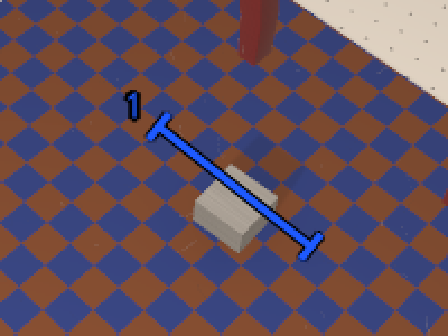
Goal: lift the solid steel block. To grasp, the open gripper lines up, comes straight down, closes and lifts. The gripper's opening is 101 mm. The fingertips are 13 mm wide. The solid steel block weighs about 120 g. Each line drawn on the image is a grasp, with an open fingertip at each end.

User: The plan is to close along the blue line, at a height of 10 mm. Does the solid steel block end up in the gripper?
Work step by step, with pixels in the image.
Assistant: Open fingertips: (158, 126) and (310, 246)
Way in: clear.
The fingers overlap it by 8 mm from their tips.
Width at the pads: 29 mm
Once gripped, the pads press on it head-on.
Weight: about 120 g
Center of mass: (234, 208), 10 mm horizontally from the middle of where it's gripped
The pads can hold that.
Answer: Yes.
